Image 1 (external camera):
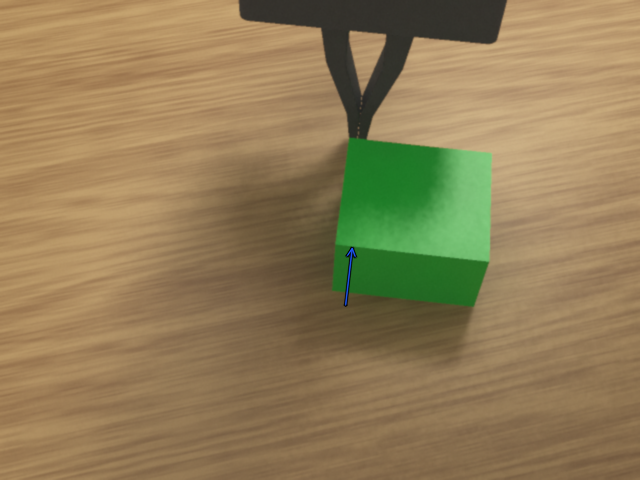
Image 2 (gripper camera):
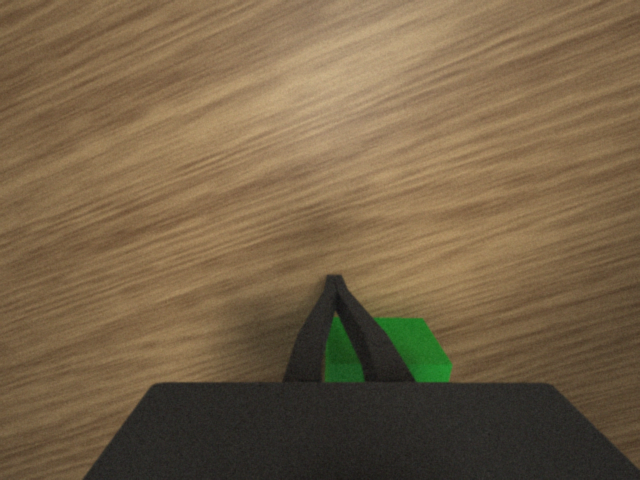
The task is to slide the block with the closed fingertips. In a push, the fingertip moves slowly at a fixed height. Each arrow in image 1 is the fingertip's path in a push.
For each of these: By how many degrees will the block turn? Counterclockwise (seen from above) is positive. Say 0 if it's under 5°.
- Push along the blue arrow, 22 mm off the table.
-15
